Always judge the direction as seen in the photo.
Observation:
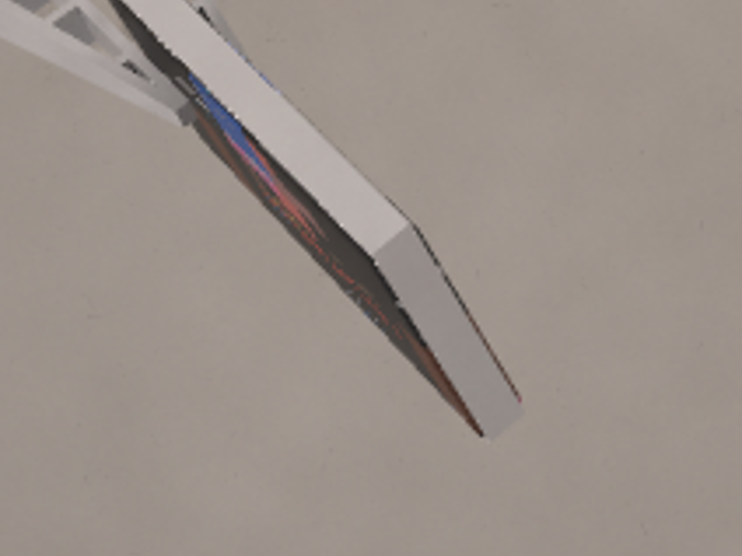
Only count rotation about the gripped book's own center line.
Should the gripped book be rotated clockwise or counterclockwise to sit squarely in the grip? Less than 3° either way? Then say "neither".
Clockwise
